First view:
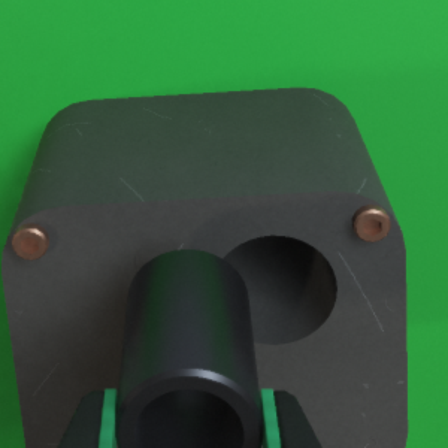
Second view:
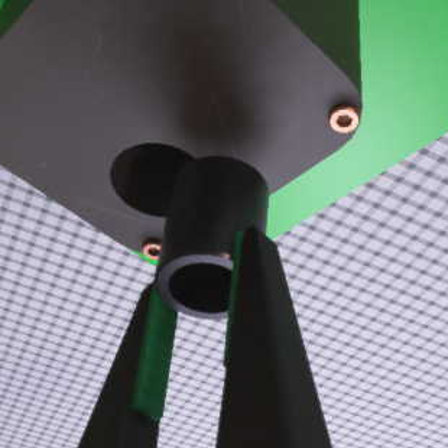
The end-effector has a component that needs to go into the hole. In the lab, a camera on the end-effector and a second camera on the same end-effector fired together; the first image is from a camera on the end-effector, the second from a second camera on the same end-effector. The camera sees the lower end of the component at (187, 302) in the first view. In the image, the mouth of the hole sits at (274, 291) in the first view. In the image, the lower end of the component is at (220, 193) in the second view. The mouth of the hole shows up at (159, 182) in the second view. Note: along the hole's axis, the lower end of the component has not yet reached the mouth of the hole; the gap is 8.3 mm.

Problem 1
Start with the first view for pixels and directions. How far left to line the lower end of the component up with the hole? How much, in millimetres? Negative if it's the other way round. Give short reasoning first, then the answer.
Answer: Leading end at (187, 302), hole at (274, 291)
Gap along the axis ≈ 8.3 mm
Pushed straight in, it lands at (187, 266)
Its miss has a component of 84.0 px left
Scale that way ≈ 6.31 px/mm
Offset = 84.0 / 6.31 = 13.3 mm
Final answer: -13.3

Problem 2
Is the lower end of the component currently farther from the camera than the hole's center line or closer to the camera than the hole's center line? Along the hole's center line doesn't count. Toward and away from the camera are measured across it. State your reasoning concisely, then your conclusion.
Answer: The first view: leading end at (187, 302), hole at (274, 291)
The second view: leading end at (220, 193), hole at (159, 182)
Let g be the gap along the axis, d the offset away from the first view's camera, and s the offset to the right in the first view
s ≈ -13.3 mm
In the first view it looks 0.1 mm out along the axis: 0.62 g + 0.78 d + 0.06 s = 0.1
In the second view it looks -0.5 mm out along the axis: 0.69 g - 0.36 d + 0.62 s = -0.5
Solving: g = 8.4 mm, d = -5.5 mm
Final answer: closer
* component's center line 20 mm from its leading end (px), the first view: (188, 414)
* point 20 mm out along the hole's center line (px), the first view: (289, 391)
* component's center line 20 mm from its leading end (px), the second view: (209, 274)
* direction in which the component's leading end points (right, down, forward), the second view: [0.09, -0.77, 0.63]
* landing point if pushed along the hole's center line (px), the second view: (224, 163)

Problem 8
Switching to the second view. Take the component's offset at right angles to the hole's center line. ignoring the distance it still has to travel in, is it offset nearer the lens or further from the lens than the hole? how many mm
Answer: nearer the lens, 8.1 mm

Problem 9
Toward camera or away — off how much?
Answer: 8.1 mm toward the camera.
